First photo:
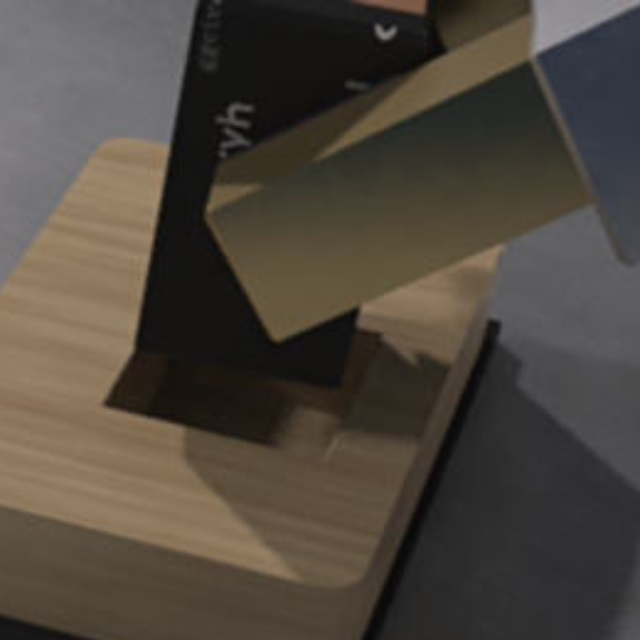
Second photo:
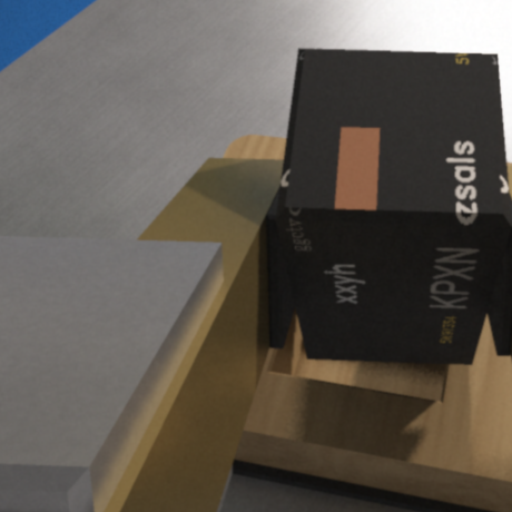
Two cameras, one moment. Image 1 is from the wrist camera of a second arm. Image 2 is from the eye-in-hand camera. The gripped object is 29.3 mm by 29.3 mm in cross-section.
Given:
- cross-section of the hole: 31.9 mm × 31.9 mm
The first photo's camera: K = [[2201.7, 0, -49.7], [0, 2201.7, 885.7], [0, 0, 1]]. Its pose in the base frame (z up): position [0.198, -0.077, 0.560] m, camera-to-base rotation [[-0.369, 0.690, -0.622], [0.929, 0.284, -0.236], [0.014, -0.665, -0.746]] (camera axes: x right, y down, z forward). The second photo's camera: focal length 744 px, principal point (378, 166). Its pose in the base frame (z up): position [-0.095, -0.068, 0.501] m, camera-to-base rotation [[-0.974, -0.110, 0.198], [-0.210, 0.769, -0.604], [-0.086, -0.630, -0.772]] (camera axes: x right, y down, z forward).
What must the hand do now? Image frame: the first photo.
Tilt the gripped object's top 4 degrees left and 5 degrees toward the camera, pivoting on its tip. Turn it 10 degrees clockwise, as seen from its top. Move the gripped object 0.9 mm right and 4.1 mm toward the camera. Then slide it straight in.
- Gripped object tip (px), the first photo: (245, 324)
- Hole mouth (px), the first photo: (245, 369)
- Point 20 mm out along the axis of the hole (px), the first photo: (262, 247)
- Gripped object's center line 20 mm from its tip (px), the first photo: (273, 195)
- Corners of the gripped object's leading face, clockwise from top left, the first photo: (165, 263), (343, 297), (330, 389), (141, 352)
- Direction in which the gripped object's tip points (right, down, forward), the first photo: [-0.10, 0.71, 0.69]
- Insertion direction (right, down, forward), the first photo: [-0.01, 0.67, 0.75]
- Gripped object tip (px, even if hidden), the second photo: (391, 289)
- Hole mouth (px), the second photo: (372, 307)
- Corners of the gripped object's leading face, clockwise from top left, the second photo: (326, 226), (460, 230), (464, 360), (314, 355)
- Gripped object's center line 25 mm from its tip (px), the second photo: (393, 222)
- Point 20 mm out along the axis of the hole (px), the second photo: (361, 251)
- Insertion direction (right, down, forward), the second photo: [0.09, 0.63, 0.77]
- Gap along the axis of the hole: 4.8 mm
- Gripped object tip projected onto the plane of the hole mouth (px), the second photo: (393, 301)
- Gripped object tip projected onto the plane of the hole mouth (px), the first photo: (241, 352)
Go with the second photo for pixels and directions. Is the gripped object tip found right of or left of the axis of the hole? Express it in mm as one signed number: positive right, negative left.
+4.2
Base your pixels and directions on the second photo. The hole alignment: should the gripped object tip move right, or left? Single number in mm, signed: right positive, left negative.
-4.2
